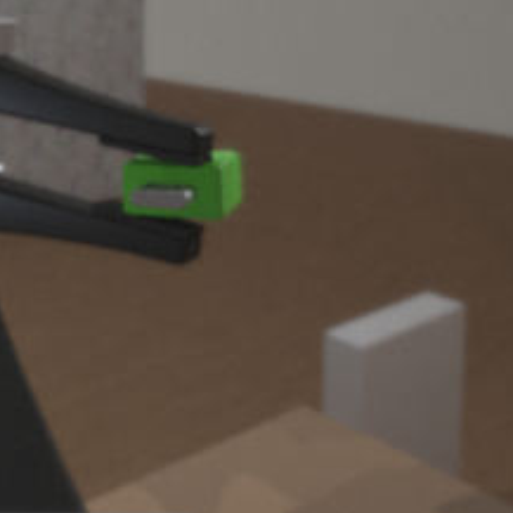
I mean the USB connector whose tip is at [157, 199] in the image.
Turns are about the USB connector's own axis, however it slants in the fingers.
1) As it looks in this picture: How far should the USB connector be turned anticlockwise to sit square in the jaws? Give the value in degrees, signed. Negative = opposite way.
-9
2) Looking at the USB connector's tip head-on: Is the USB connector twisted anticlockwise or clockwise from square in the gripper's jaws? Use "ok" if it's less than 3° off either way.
anticlockwise
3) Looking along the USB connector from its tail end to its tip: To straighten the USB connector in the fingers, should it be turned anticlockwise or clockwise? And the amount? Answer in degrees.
anticlockwise, 9°
